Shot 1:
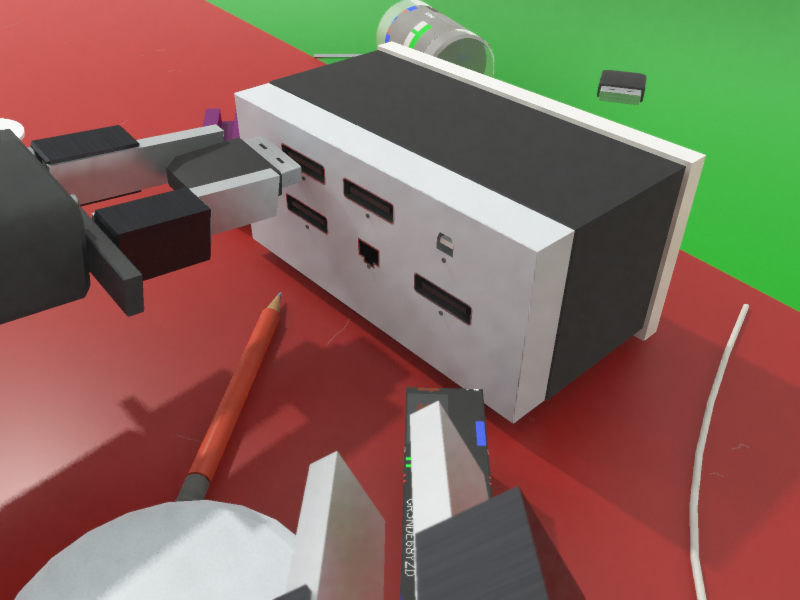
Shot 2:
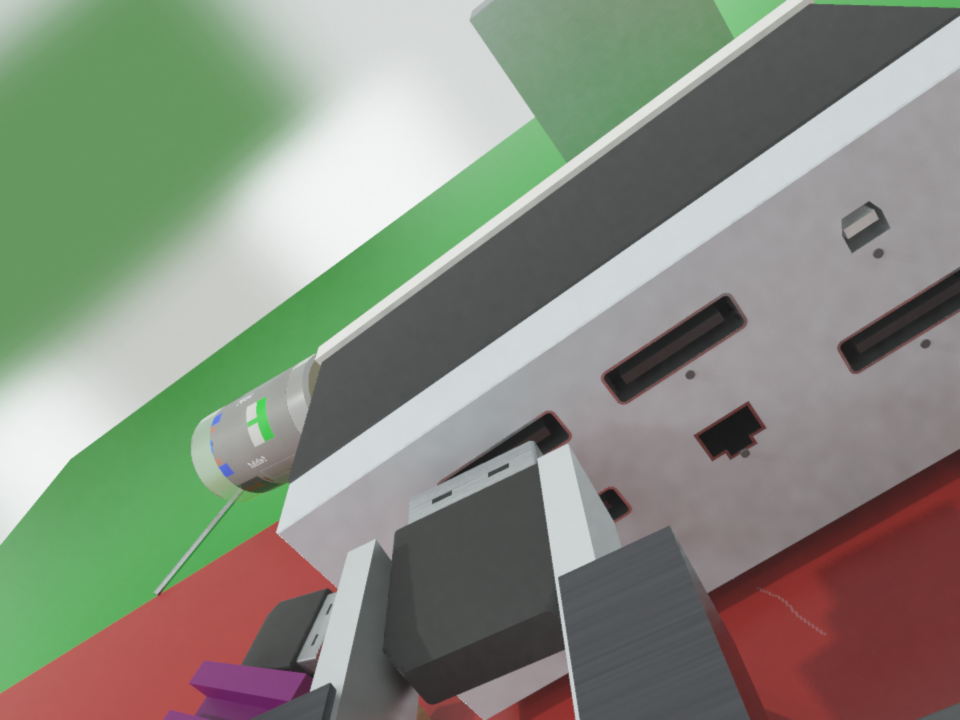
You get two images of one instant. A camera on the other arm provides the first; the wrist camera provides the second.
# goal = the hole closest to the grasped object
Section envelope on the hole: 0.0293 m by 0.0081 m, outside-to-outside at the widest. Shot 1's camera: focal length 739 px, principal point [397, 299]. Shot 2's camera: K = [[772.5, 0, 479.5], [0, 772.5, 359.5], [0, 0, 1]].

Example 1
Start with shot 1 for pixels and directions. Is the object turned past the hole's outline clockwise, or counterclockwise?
clockwise
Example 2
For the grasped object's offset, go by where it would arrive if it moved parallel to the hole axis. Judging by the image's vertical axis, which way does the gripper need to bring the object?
Down
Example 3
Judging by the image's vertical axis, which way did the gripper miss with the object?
Up
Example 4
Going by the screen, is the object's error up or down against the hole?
The error is up on the screen.
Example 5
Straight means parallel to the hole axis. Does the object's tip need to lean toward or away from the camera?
It needs to lean away from the camera.
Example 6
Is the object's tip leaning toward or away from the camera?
It's leaning toward the camera.
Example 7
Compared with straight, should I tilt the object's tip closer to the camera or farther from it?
Farther from the camera.
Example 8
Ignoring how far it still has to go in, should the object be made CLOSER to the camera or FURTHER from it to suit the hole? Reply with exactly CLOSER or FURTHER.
CLOSER
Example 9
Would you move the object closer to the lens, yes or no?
Yes
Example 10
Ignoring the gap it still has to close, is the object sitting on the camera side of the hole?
No
